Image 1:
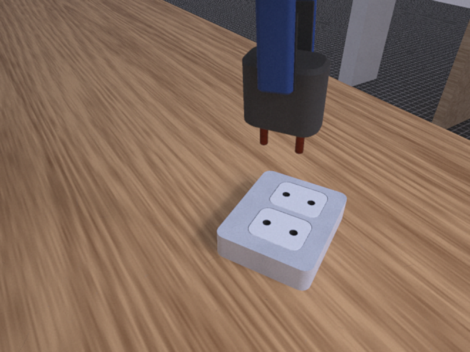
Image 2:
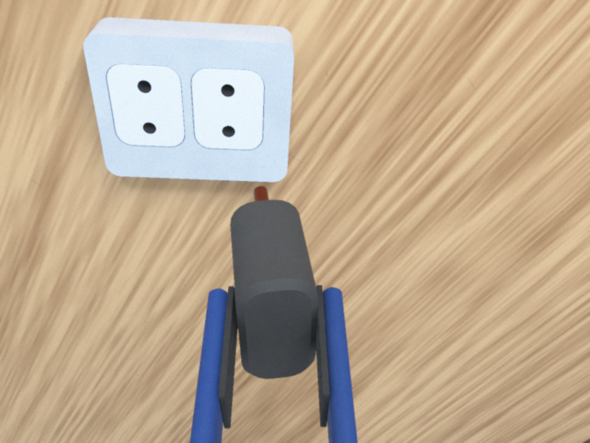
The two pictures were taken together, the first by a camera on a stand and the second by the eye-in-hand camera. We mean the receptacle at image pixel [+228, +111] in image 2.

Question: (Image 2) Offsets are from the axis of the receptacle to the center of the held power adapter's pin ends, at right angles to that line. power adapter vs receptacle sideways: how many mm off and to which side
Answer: 16 mm, right
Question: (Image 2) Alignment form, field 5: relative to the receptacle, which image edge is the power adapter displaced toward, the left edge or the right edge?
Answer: Right edge
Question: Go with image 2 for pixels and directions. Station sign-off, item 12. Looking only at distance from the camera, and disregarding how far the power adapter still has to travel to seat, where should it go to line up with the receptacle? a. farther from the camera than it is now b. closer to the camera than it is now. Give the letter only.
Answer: a
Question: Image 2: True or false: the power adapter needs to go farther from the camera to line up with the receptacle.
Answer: True
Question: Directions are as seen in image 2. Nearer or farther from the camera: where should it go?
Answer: farther
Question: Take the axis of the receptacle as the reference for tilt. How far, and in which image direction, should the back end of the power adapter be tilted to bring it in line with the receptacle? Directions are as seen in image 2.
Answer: 7° to the left
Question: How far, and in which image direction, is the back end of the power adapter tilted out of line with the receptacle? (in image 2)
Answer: 7° to the right
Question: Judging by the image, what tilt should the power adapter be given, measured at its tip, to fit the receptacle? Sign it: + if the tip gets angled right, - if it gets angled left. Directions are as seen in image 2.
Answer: 7°
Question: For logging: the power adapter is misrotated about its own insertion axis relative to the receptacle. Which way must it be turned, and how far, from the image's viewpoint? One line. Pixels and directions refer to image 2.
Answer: clockwise 3 degrees
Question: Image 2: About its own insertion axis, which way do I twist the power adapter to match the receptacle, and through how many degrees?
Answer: Clockwise, through 3 degrees.
